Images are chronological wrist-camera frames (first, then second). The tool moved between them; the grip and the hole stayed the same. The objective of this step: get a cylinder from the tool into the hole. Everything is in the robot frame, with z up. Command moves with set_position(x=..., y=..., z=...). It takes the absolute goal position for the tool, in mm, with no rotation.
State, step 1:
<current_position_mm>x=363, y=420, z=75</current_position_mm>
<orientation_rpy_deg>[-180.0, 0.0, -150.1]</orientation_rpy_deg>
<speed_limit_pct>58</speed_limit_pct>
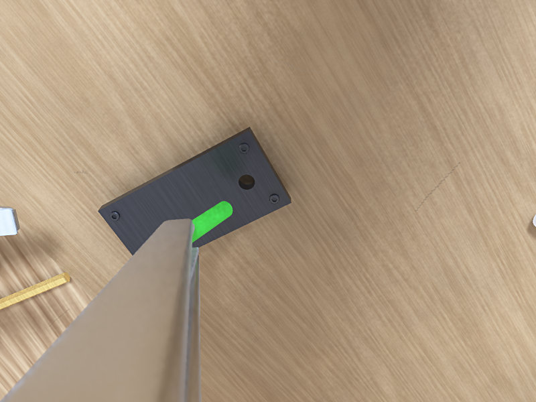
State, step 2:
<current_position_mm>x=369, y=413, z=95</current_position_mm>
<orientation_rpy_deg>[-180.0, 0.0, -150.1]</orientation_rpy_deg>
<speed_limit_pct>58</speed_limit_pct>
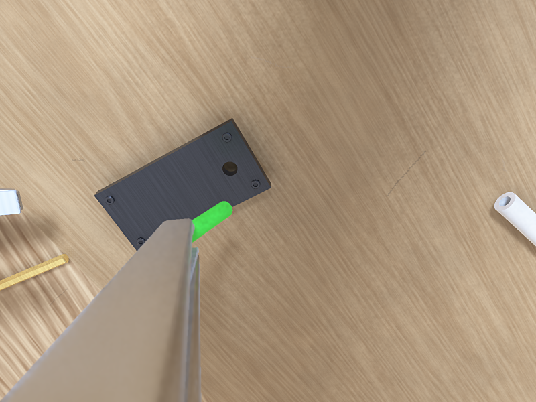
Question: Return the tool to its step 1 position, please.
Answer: set_position(x=363, y=420, z=75)

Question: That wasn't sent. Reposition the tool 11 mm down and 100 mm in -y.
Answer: set_position(x=369, y=313, z=84)
